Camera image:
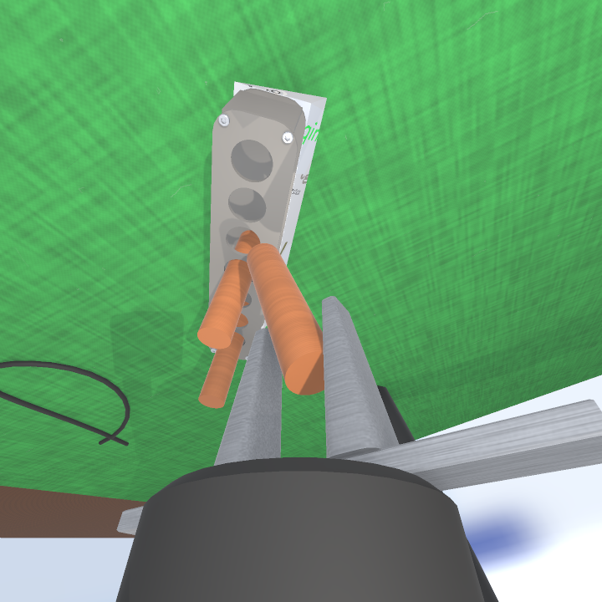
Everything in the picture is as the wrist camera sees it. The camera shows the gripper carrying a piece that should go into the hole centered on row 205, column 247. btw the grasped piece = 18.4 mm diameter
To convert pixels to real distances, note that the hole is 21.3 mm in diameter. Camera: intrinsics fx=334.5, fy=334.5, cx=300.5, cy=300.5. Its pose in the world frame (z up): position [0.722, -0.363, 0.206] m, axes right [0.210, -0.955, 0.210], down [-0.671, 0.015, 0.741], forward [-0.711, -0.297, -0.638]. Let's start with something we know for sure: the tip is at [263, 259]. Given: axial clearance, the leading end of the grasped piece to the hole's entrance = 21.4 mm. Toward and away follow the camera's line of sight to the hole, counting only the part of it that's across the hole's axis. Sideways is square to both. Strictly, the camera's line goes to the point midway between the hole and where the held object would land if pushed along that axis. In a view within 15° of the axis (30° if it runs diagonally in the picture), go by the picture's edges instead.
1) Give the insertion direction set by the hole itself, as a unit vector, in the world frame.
[0.00, -0.33, -0.94]

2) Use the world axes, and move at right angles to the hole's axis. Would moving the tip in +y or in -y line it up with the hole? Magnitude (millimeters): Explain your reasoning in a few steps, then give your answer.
Move right ≈ -18.7 mm, along [-0.19, -0.93, 0.33]
Move away from the camera ≈ -13.2 mm, along [-0.98, 0.18, -0.06]
y: -18.7 × -0.93 + -13.2 × 0.18 = 15.0 mm
=> +y, 15.0 mm

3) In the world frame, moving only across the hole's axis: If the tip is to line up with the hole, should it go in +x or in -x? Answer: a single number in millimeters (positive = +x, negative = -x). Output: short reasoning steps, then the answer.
Move right ≈ -18.7 mm, along [-0.19, -0.93, 0.33]
Move away from the camera ≈ -13.2 mm, along [-0.98, 0.18, -0.06]
x: -18.7 × -0.19 + -13.2 × -0.98 = 16.5 mm
=> 16.5

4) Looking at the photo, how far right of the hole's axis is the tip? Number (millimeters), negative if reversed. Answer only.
18.7

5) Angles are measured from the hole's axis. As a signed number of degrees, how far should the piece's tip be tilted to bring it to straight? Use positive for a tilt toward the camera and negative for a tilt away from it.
+21°

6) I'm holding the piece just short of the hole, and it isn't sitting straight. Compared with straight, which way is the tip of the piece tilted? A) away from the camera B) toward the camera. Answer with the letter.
A

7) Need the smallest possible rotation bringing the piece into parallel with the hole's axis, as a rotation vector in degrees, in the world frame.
[-19, -17, 6]

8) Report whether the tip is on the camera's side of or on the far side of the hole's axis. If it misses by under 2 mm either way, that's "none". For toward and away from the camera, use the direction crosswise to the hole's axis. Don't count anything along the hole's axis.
Far side

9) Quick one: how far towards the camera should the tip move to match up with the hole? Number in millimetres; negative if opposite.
13.2

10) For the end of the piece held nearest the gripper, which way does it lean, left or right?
right

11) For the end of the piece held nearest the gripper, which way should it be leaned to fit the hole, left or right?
left

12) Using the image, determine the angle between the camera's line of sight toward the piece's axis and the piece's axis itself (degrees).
26°

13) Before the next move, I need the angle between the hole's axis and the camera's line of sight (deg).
33°

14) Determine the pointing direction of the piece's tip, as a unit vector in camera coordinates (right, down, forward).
[-0.26, -0.51, 0.82]

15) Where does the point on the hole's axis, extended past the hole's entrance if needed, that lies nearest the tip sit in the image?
[237, 227]

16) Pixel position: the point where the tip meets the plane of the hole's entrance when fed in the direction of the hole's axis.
[270, 236]

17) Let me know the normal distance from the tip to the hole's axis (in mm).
22.9 mm
